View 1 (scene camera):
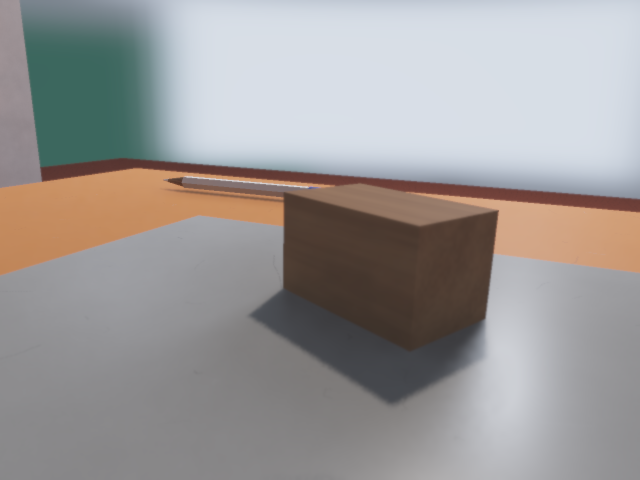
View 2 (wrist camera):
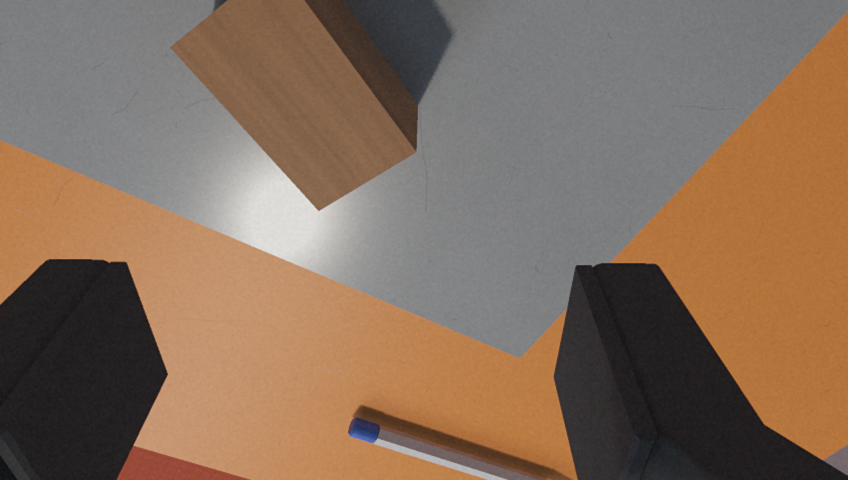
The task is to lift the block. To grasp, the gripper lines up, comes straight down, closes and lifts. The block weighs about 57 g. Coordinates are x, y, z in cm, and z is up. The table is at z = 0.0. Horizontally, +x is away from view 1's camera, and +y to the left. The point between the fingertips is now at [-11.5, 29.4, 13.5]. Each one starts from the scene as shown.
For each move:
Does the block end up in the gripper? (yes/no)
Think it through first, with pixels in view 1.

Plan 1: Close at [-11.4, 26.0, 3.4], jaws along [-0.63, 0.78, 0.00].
Open fingertips: [341, 227] and [465, 205]
Their height above the table: 3.4 cm
Way in: clear.
The fingers overlap it by 0.4 cm from their tips.
Width at the pads: 3.9 cm
Once gripped, the pads press on it head-on.
Weight: about 57 g
Center of mass: [380, 252], 1.0 cm horizontally from the middle of where it's gripped
The pads can hold that.
Answer: yes

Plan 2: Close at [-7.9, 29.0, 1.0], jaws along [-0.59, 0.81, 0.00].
Open fingertips: [252, 265] and [372, 243]
Their height above the table: 1.0 cm
Way in: clear.
The fingers overlap it by 2.8 cm from their tips.
Width at the pads: 3.9 cm
Once gripped, the pads press on it head-on.
Weight: about 57 g
Center of mass: [380, 252], 3.1 cm horizontally from the middle of where it's gripped
The pads can hold that.
Answer: yes

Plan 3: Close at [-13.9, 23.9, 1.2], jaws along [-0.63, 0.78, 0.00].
Open fingertips: [420, 335] and [539, 287]
Their height above the table: 1.2 cm
Way in: clear.
The fingers overlap it by 2.6 cm from their tips.
They meet a corner or a slope.
That's too steep for friction to hold.
Answer: no

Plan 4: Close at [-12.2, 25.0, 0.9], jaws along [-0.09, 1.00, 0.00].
Open fingertips: [346, 295] and [524, 293]
Their height above the table: 0.9 cm
Way in: a finger hits the block at [334, 196].
Answer: no

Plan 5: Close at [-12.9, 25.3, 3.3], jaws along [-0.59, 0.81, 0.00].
Open fingertips: [366, 242] and [501, 217]
Their height above the table: 3.3 cm
Way in: clear.
The fingers overlap it by 0.5 cm from their tips.
Width at the pads: 3.9 cm
Once gripped, the pads press on it head-on.
Weight: about 57 g
Center of mass: [380, 252], 2.5 cm horizontally from the middle of where it's gripped
The pads can hold that.
Answer: yes

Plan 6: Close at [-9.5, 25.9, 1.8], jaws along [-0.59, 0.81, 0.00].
Open fingertips: [338, 258] and [454, 235]
Their height above the table: 1.8 cm
Way in: a finger hits the block at [316, 198].
Answer: no
